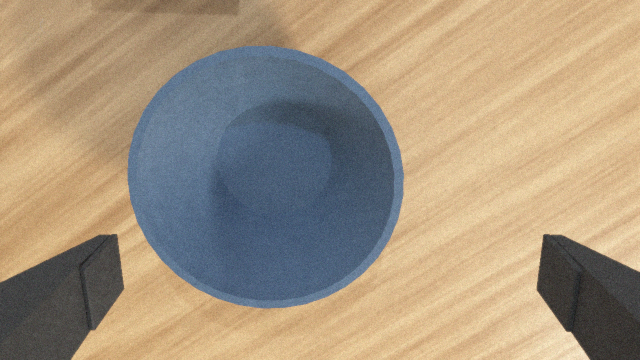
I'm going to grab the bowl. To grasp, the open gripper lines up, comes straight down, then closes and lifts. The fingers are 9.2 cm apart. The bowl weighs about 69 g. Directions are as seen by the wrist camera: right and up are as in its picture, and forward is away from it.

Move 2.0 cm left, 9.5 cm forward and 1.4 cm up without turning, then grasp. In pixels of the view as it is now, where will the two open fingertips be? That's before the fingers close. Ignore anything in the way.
(157, 190) and (392, 189)

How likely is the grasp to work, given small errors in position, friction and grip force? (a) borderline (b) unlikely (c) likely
b

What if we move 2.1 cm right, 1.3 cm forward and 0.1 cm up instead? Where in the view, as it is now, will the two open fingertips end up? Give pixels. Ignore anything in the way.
(228, 248) and (605, 248)

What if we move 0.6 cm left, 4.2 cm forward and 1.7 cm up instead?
(153, 181) and (463, 181)

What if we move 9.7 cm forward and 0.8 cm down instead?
(208, 244) and (441, 244)

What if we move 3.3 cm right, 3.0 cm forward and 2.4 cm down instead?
(279, 333) and (616, 334)

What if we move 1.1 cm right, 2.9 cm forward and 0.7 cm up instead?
(200, 219) and (538, 219)
